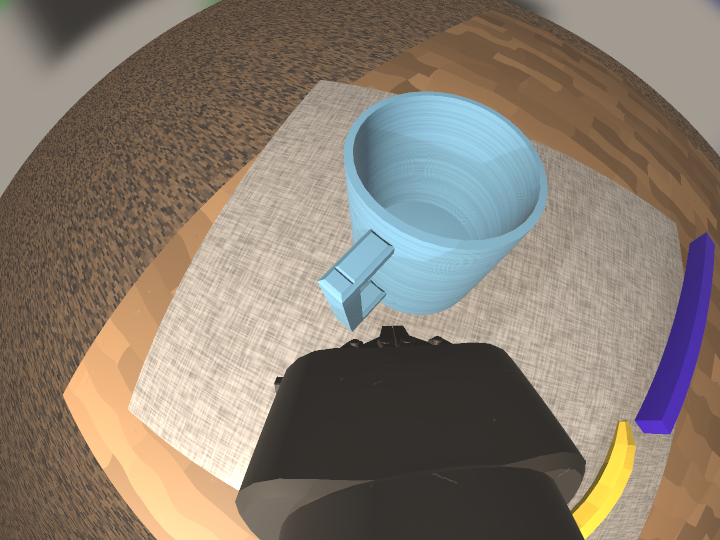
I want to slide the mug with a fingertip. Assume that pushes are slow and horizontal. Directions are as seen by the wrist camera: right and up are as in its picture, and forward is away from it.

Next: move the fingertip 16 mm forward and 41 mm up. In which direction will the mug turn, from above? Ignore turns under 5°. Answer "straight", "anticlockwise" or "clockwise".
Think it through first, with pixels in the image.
The push goes from [392, 339] to [390, 267].
In the image, it goes mostly up.
The center of mass is at [422, 229]. Projected to the push's height, it's at [415, 251].
The push's line passes left of the center of mass.
Pushing up, left of the center of mass, turns it clockwise.
Answer: clockwise

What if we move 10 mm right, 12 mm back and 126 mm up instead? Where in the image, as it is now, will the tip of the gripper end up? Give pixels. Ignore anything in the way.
[409, 117]

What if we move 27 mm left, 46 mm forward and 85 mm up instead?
[348, 205]

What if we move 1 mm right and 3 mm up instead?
[393, 335]
